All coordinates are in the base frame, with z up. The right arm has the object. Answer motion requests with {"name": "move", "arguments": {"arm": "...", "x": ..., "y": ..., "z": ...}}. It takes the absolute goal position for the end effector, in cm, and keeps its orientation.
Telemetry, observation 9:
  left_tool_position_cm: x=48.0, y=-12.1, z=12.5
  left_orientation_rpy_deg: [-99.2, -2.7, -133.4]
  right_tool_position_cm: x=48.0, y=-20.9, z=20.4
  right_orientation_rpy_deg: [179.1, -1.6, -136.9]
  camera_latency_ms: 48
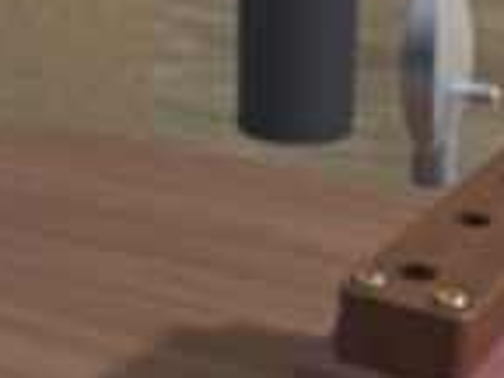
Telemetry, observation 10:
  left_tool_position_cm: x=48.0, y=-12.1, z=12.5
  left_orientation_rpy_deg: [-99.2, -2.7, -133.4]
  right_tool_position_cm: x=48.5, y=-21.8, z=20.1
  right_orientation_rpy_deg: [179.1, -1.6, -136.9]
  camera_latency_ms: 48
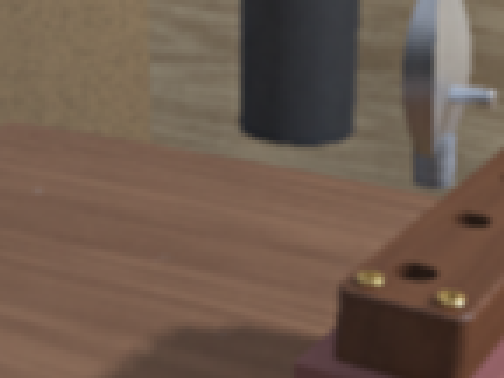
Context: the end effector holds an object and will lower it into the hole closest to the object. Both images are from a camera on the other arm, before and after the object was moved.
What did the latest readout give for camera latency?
48 ms

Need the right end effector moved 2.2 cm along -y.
{"name": "move", "arguments": {"arm": "right", "x": 48.5, "y": -24.0, "z": 20.1}}
